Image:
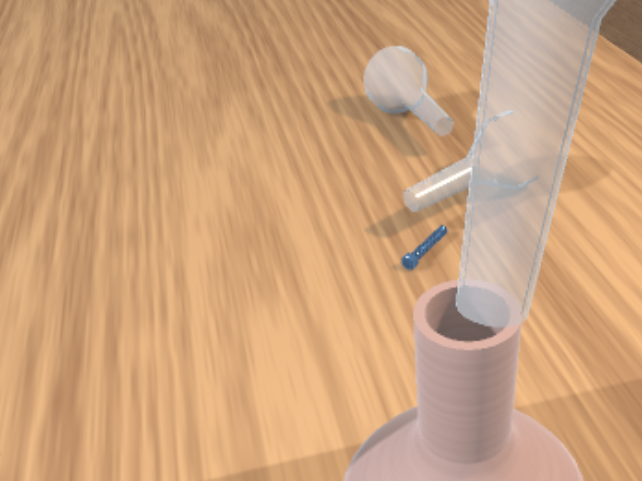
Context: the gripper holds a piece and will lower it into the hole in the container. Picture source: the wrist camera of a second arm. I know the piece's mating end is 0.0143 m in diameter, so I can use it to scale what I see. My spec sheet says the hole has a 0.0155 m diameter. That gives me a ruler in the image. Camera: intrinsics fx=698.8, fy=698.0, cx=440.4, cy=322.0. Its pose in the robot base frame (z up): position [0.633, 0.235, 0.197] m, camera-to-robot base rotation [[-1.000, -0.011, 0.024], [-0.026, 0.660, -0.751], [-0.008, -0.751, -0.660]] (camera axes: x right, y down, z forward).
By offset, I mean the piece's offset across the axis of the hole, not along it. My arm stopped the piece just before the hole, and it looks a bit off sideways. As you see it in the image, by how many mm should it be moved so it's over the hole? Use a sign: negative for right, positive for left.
+4.0 mm
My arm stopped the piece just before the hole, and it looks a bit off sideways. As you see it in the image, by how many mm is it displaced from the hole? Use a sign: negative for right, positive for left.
-4.0 mm
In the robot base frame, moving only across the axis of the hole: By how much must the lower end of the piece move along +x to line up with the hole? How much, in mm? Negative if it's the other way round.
+3.6
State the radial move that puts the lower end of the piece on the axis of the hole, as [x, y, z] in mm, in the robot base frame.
[3.6, -11.7, 0.0]
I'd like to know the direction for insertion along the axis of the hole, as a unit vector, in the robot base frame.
[0.00, 0.00, -1.00]
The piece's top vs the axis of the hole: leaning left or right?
Right
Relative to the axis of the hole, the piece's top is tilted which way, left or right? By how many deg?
Right, 7 deg
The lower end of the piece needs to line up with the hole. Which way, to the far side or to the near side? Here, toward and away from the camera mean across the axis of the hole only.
Far side
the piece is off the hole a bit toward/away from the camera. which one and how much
toward, 11.5 mm
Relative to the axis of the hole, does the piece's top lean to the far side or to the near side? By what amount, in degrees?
Far side, 12 deg
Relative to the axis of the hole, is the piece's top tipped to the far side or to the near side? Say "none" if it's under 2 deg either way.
Far side
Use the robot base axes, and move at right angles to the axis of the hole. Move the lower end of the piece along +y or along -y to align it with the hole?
-y
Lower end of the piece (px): (491, 308)
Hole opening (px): (467, 312)
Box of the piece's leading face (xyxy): [456, 292, 527, 327]
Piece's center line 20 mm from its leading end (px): (513, 187)
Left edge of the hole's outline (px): (424, 311)
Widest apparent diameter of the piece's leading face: 72 px
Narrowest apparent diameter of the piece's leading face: 33 px
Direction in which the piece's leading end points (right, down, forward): [-0.12, 0.86, 0.49]
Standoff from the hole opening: 10.7 mm
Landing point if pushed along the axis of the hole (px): (489, 357)
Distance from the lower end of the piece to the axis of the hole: 12.2 mm
